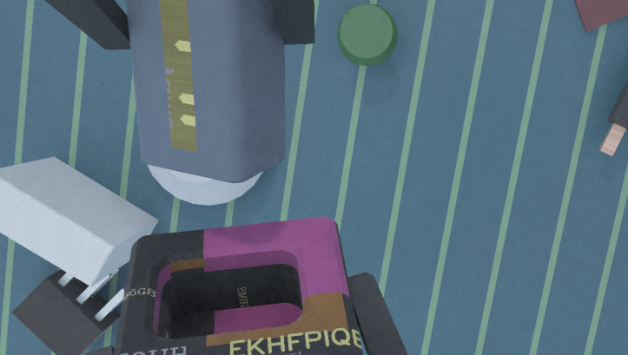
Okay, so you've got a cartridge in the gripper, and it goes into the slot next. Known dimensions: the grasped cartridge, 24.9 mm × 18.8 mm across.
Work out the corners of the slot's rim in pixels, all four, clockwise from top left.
[158, 258], [295, 243], [304, 318], [149, 337]
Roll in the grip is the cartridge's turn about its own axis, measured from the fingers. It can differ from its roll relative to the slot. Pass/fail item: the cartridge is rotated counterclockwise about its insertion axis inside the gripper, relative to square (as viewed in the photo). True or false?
False
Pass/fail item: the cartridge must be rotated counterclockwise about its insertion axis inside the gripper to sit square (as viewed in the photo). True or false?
True
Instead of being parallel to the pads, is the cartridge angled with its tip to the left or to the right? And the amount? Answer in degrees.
Left, 3.1 deg
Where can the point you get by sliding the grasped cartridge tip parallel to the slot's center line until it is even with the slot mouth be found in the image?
[225, 220]
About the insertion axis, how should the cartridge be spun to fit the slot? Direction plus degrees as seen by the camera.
CCW 33.6°
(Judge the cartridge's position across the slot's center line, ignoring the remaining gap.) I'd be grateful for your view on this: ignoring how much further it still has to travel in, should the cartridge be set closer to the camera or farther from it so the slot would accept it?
closer
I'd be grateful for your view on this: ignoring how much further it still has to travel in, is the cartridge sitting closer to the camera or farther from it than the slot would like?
farther
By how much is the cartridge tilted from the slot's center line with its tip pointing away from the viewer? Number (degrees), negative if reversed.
-11.9
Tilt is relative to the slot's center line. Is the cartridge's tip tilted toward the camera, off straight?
Yes.
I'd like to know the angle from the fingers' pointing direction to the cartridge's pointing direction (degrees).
58.7 deg
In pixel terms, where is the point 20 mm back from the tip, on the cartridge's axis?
[209, 62]
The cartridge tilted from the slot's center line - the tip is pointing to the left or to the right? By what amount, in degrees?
Left, 6.1 deg
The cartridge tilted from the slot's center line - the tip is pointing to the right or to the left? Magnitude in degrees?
Left, 6.1 deg
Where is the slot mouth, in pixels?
[227, 286]
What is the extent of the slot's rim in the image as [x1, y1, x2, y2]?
[149, 243, 304, 337]
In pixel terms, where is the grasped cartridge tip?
[214, 159]
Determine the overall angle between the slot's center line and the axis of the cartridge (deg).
13.4 deg
